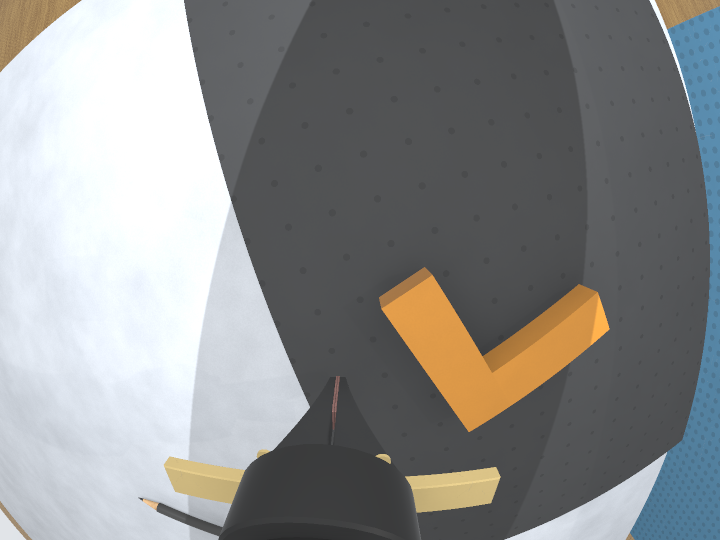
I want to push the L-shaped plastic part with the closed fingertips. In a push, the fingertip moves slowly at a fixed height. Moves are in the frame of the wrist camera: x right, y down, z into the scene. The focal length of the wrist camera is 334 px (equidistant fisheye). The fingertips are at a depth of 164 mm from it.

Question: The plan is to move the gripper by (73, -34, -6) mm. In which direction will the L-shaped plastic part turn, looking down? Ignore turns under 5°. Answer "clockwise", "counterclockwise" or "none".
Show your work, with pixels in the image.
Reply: The push goes from (338, 384) to (484, 319).
In the image, it goes mostly right.
The center of mass is at (497, 351).
The push's line passes above the center of mass.
Pushing right, above the center of mass, turns it clockwise.
Answer: clockwise
